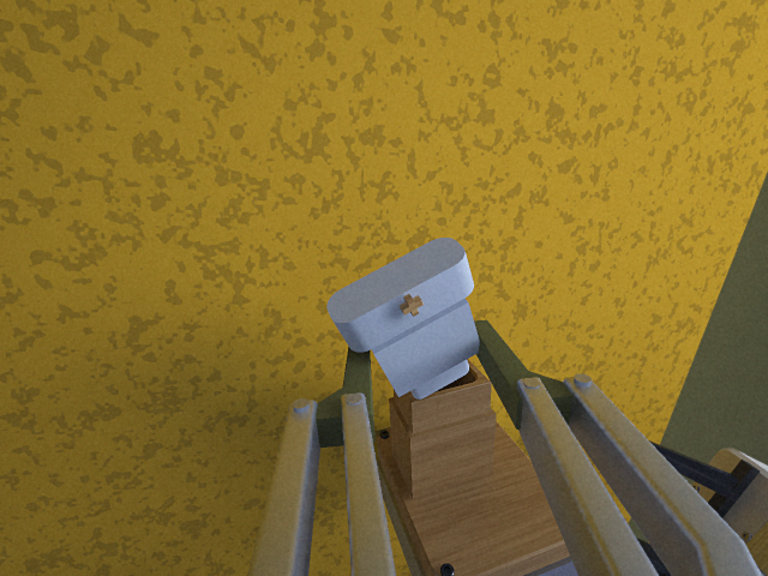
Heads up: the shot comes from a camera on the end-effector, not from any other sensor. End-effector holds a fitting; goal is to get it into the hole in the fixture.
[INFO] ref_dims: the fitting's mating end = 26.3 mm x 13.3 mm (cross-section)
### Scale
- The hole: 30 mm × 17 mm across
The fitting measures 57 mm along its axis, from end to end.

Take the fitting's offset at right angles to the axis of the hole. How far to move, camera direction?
10.2 mm away from the camera.
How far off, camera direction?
10.2 mm too close to the camera.
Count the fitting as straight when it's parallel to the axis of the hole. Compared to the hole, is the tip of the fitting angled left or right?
Right.
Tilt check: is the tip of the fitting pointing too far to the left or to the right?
right
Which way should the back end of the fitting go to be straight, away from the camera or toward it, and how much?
Away from the camera, 21 degrees.
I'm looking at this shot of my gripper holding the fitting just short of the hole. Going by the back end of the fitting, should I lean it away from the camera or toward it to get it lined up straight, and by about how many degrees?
Away from the camera, 21°
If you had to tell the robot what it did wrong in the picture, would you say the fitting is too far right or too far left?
I'd say it's too far left.
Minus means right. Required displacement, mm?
-1.2 mm
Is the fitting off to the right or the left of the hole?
It's off to the left.
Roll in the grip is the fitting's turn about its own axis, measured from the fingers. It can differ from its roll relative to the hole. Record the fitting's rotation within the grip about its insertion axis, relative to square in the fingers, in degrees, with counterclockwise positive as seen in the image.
+16°
